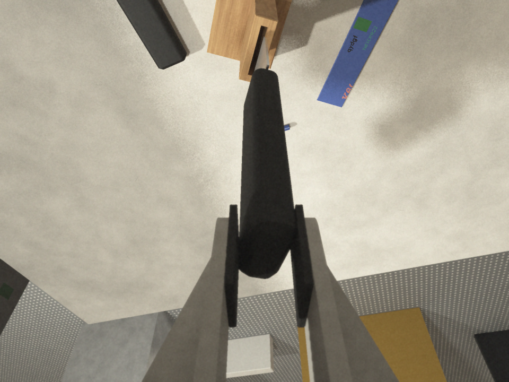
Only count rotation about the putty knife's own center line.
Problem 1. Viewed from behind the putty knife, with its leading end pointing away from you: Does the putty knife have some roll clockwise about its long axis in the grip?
Yes
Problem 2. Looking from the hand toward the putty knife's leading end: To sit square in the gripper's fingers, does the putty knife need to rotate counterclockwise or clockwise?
Counterclockwise
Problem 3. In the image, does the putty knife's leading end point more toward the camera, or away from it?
Away
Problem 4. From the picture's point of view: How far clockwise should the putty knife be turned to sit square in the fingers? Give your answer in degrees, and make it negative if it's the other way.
-15
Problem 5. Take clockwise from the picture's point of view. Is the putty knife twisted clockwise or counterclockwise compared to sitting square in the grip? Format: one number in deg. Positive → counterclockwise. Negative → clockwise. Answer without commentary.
-15
